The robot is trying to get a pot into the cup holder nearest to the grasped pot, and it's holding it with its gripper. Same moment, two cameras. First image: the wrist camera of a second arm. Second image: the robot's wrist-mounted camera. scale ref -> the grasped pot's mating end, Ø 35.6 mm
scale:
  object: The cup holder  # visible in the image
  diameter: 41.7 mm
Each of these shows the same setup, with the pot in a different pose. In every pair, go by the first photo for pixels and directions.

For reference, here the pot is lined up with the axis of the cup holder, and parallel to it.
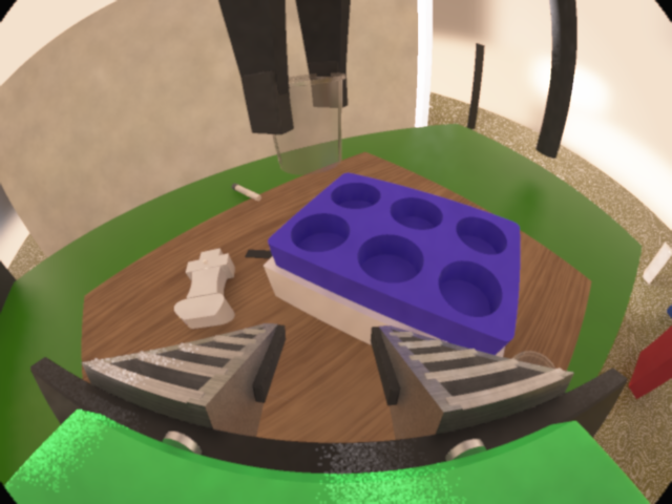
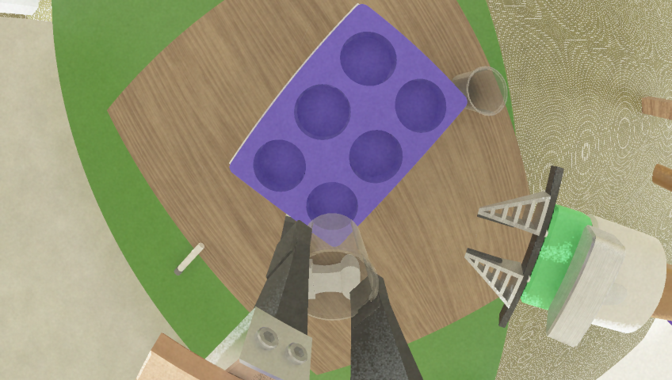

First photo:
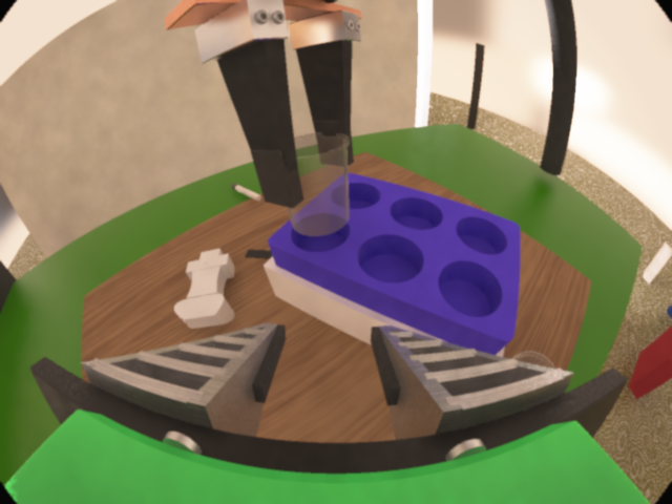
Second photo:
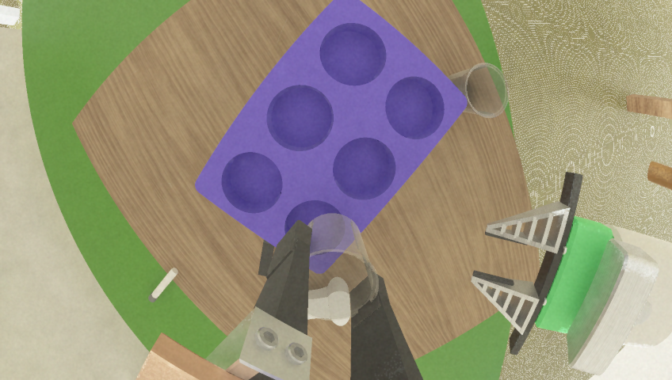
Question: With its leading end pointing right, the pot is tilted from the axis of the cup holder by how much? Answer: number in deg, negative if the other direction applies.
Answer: 2
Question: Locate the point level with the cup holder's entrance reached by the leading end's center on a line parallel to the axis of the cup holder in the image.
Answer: (323,240)

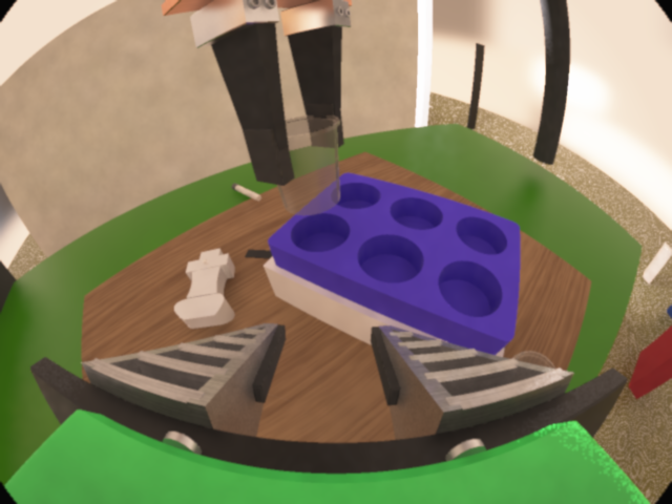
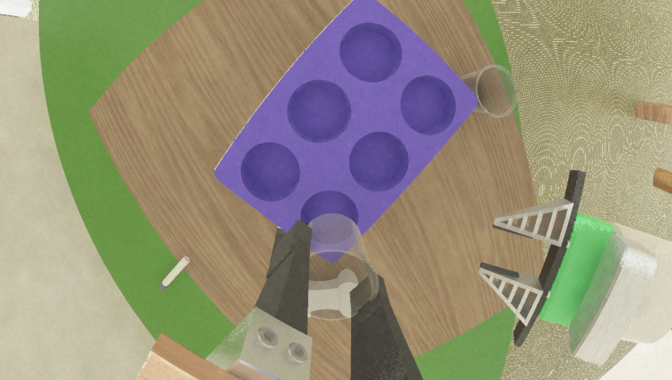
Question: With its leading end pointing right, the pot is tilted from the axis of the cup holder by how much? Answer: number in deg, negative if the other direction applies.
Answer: 2
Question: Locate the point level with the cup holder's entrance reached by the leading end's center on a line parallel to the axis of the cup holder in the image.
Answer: (316,232)

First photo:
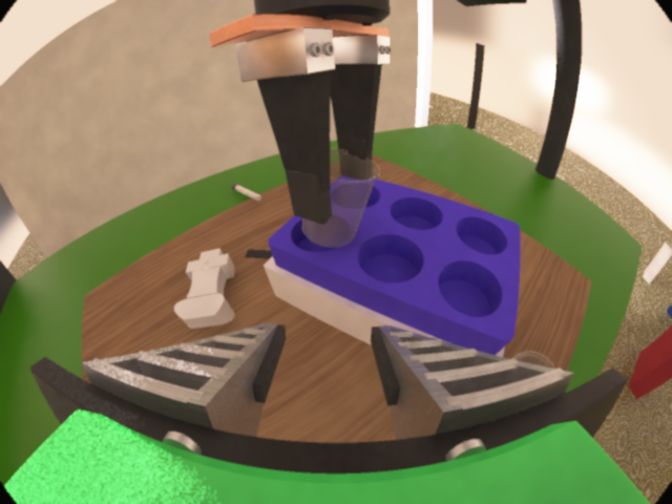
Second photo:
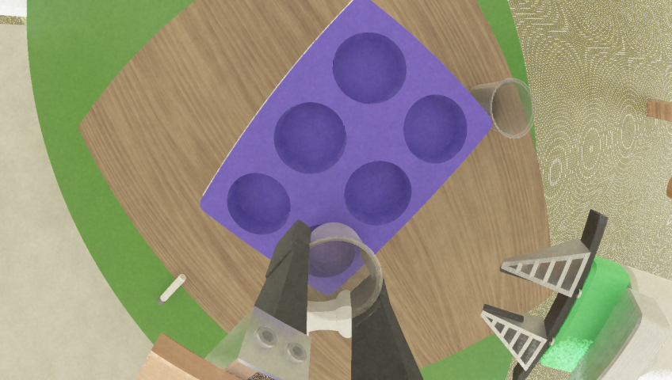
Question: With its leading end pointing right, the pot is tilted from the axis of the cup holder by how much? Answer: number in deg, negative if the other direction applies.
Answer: -13
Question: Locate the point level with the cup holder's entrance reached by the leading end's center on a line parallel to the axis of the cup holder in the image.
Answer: (329,235)
